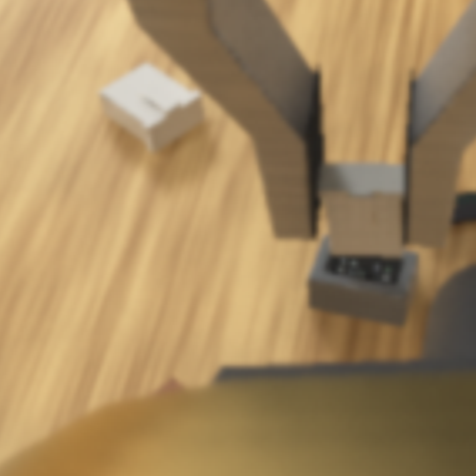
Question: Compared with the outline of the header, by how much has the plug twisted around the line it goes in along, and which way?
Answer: Anticlockwise, 10°.
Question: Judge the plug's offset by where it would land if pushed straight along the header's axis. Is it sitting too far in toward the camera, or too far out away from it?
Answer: Too far out away from it
